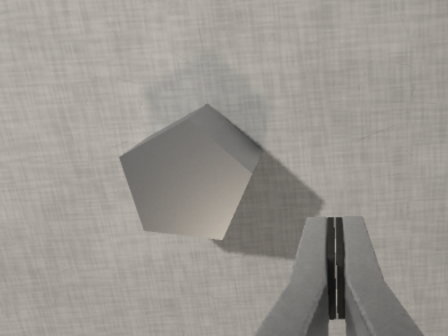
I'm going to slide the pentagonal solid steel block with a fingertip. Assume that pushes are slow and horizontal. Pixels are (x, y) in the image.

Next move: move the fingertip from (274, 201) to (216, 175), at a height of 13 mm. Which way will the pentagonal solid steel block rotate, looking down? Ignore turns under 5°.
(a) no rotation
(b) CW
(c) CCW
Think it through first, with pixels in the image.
In the image, it goes mostly left.
The center of mass is at (195, 172). Projected to the push's height, it's at (199, 168).
The push's line passes through the center of mass.
Pushing left, through the center of mass, slides it with almost no turn.
Answer: a
